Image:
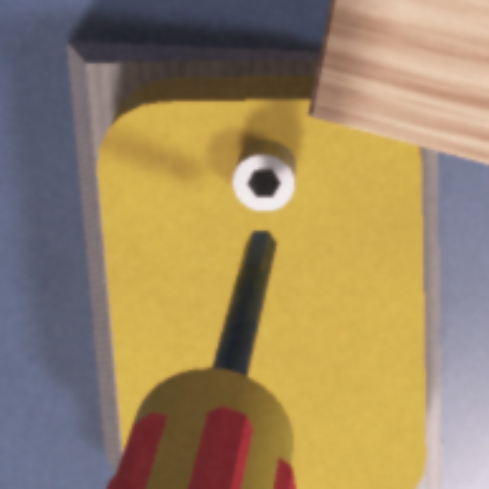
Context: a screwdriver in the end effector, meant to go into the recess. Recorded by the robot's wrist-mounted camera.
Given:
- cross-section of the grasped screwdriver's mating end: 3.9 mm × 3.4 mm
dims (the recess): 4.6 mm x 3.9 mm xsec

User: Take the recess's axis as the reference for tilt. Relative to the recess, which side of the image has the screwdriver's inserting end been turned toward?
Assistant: Right

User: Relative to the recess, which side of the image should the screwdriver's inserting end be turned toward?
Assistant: Left

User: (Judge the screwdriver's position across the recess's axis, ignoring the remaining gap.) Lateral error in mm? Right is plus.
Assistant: 1.1 mm

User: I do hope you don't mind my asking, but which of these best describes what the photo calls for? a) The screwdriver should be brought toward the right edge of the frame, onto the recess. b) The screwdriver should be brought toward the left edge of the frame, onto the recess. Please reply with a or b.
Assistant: b

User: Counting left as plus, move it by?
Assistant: 1.1 mm

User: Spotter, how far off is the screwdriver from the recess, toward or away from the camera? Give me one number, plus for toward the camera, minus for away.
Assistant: -4.7 mm

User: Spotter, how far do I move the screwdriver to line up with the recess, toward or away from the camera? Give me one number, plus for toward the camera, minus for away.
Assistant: +4.7 mm

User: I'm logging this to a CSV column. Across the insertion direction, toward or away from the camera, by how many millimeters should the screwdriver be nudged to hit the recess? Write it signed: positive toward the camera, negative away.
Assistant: 4.7
